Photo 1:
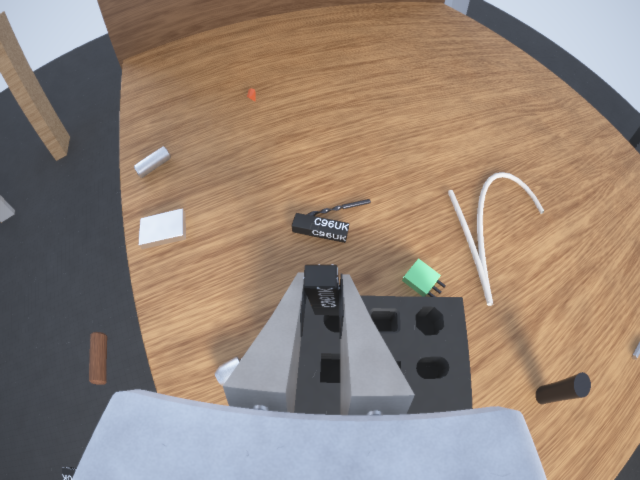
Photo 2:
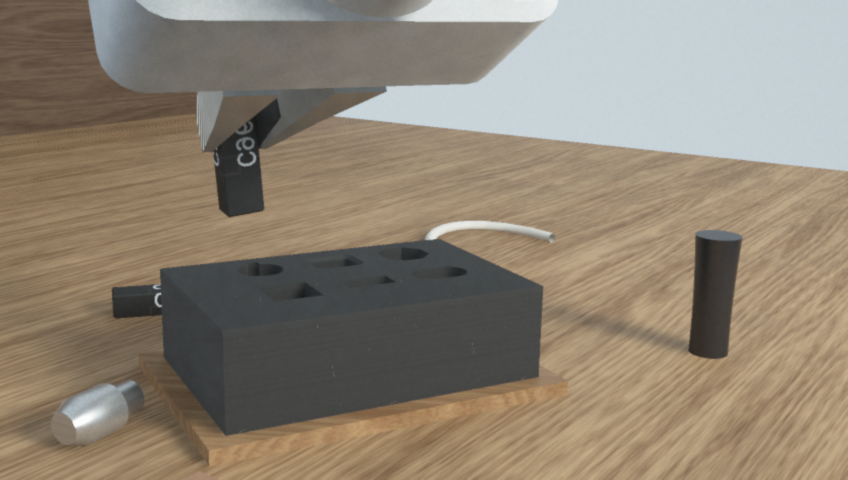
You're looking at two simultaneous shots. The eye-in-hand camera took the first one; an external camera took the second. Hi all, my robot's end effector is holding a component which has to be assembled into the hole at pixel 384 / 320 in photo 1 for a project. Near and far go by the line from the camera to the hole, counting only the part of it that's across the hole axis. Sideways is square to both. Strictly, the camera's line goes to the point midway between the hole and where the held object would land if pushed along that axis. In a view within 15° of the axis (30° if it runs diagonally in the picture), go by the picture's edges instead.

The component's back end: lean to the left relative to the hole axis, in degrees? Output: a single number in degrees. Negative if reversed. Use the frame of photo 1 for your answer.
4
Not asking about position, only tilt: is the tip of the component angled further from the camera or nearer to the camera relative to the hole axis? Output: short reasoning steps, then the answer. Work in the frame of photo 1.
Tip at (327, 306)
50 mm back along its center line: (321, 278)
If it were straight, that would be at (331, 272)
The difference has a component of 8.7 px nearer to the camera
At about 1.83 px/mm, that's 8.7 / 1.83 = 4.8 mm
Its back end leans asin(4.8 / 50) = 6° that way, so its tip points further from the camera
=> Further
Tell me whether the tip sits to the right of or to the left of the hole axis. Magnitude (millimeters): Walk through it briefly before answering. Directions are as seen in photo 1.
Tip at (327, 306), hole at (384, 320)
Gap along the axis ≈ 26.7 mm
Pushed straight in, it lands at (326, 318)
Its miss has a component of 55.4 px to the left
Scale that way ≈ 1.38 px/mm
Offset = 55.4 / 1.38 = 40.1 mm
=> Left, 40.1 mm
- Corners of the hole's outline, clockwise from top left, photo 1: (371, 310), (397, 310), (398, 331), (371, 330)
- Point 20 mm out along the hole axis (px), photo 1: (390, 311)
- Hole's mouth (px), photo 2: (334, 261)
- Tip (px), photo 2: (241, 211)
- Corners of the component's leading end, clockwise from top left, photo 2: (221, 210), (254, 204), (262, 211), (229, 217)
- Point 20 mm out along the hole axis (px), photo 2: (334, 218)
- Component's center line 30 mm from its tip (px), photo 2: (235, 142)
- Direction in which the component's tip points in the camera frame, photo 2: [0.03, 0.94, 0.34]
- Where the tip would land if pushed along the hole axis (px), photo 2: (243, 271)
